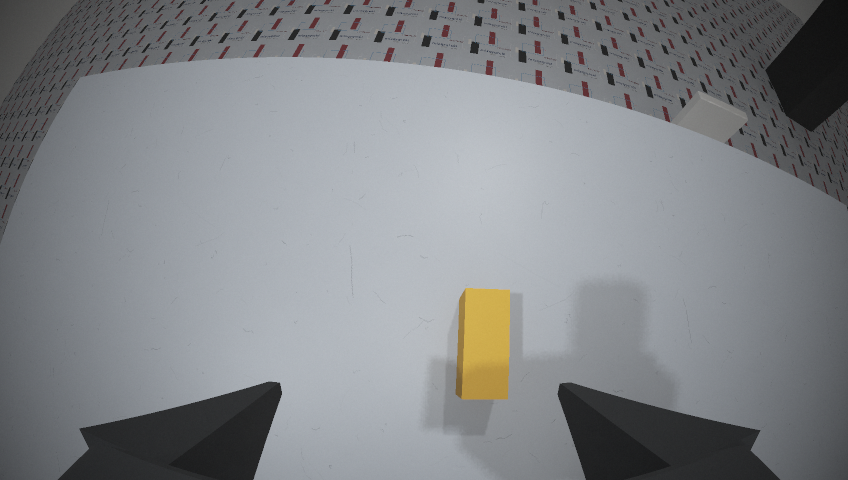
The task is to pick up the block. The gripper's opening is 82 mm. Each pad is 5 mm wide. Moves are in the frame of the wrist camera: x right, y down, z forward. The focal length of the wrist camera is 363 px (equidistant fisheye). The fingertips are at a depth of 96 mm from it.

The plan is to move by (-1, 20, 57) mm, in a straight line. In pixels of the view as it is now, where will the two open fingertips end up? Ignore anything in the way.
(329, 380) and (509, 381)

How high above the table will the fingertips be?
41 mm

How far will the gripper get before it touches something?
All the way

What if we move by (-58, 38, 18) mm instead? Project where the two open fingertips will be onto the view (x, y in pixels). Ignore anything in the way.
(185, 435) and (375, 464)

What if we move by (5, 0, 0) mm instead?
(298, 389) and (574, 386)
